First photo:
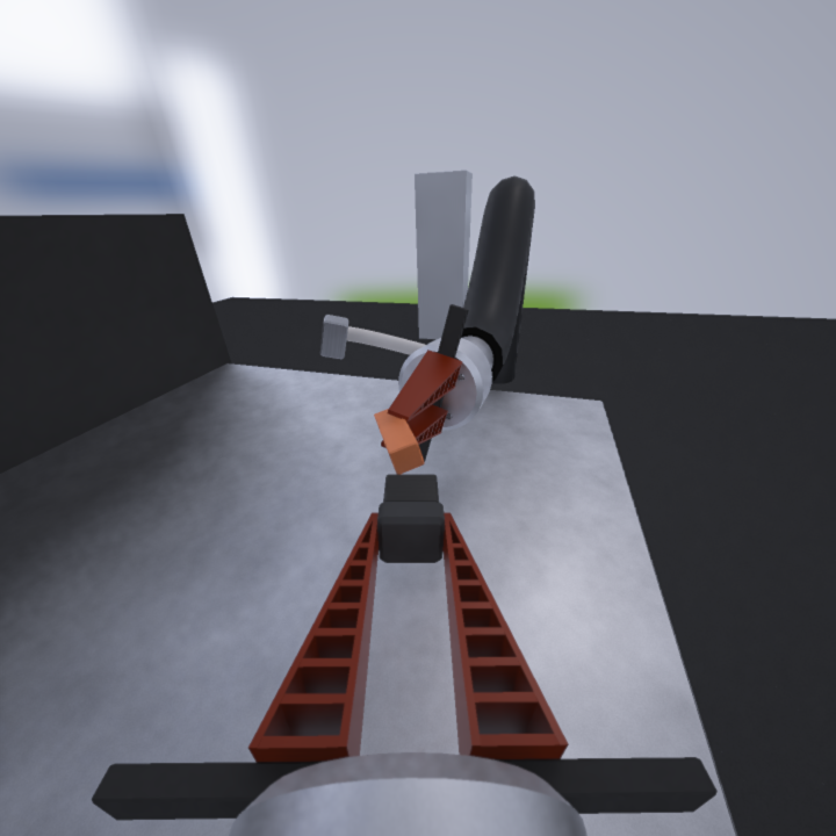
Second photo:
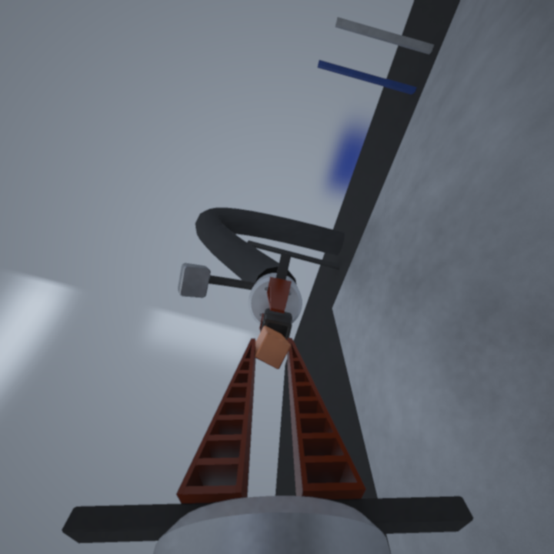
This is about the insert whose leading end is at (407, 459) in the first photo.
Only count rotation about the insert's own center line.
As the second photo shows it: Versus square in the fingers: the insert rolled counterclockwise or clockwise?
Clockwise
